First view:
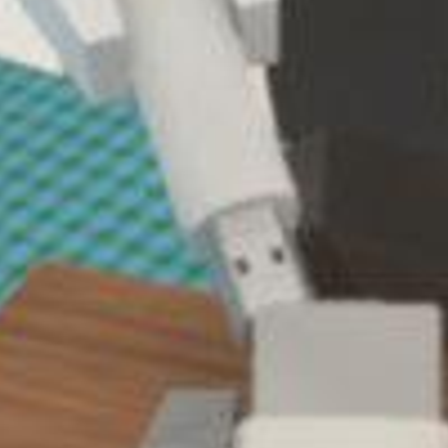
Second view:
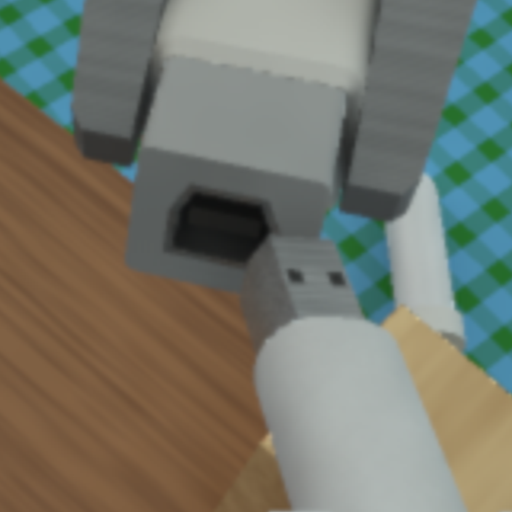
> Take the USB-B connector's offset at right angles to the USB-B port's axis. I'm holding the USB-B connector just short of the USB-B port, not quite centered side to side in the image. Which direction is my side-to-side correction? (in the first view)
Rightward.
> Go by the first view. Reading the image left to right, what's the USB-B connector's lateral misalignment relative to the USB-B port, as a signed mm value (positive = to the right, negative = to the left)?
-6 mm
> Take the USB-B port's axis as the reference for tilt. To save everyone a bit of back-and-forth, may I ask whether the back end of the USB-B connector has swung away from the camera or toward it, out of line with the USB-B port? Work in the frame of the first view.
Toward
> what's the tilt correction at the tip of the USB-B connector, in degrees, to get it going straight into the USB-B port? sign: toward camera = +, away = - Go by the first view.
+8°
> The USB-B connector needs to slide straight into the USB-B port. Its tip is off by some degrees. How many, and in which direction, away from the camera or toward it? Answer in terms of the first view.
8 degrees, away from the camera.
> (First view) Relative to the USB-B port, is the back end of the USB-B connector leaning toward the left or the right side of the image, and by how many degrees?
Toward the left side, 19 degrees
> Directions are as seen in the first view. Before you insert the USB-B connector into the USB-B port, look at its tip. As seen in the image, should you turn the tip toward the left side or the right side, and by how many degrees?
The left side, 19 degrees
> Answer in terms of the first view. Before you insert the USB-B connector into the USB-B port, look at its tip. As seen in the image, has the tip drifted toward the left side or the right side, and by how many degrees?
The right side, 19 degrees
